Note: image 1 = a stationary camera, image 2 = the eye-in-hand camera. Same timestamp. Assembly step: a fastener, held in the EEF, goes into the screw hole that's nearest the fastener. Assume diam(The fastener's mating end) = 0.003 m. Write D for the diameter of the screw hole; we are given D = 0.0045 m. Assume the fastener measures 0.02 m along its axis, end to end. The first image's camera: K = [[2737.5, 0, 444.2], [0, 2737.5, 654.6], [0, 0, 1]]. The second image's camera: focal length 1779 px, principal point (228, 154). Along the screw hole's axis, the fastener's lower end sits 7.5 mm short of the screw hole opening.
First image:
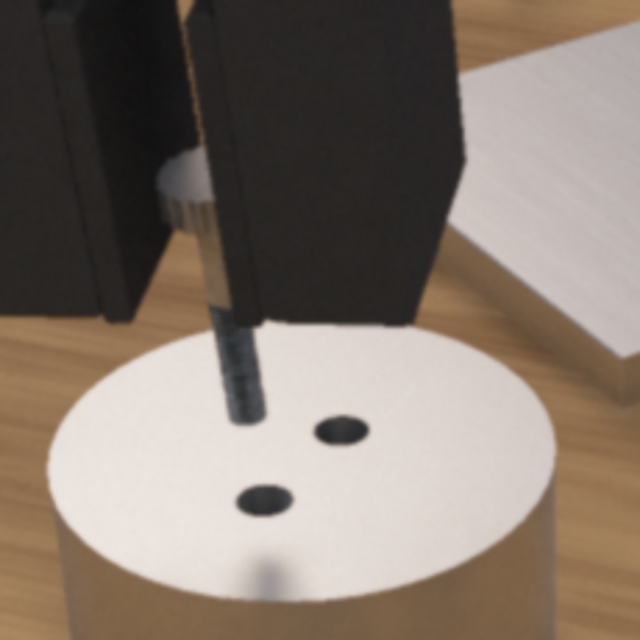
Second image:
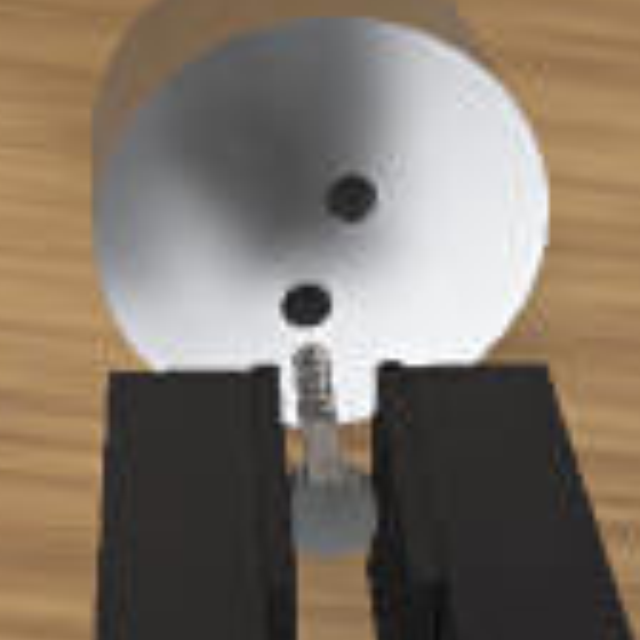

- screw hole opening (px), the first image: (264, 500)
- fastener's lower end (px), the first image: (248, 416)
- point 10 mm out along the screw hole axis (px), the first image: (255, 385)
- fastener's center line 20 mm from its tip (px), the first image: (207, 174)
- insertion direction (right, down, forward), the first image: [0.02, 0.79, 0.62]
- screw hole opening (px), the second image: (307, 306)
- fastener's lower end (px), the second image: (310, 357)
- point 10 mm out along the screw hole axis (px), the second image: (322, 368)
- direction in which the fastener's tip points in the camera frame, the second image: [-0.03, -0.48, 0.88]
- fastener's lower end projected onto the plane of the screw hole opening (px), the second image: (299, 310)
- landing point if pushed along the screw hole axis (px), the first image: (254, 502)
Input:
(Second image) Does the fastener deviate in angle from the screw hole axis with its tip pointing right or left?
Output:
right
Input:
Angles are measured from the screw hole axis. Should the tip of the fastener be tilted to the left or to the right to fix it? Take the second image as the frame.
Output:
The tip should be tilted to the left.
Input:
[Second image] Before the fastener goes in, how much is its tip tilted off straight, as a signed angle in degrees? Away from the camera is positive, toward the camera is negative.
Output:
-2.8°
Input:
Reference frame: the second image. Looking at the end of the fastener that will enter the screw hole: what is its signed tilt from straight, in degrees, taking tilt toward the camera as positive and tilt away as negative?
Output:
2.8°
